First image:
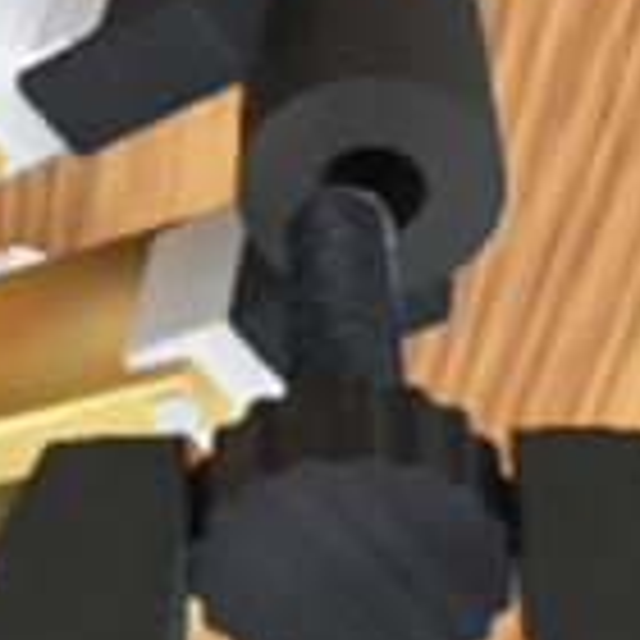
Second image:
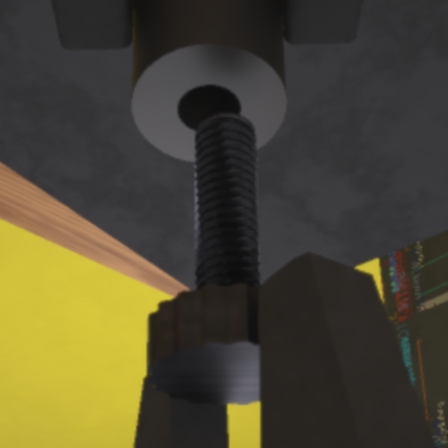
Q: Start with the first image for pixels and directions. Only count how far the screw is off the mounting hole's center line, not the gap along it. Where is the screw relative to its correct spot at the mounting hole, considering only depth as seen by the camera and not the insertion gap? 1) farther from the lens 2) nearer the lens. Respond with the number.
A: 2
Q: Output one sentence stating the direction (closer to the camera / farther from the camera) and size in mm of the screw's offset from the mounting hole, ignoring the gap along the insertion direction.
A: The screw is 1 mm closer to the camera.
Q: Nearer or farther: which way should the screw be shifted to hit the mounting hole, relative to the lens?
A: Farther
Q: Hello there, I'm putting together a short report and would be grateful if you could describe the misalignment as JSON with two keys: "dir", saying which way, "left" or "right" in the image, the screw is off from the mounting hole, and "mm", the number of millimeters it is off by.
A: {"dir": "left", "mm": 2}
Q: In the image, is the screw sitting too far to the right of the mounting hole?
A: No
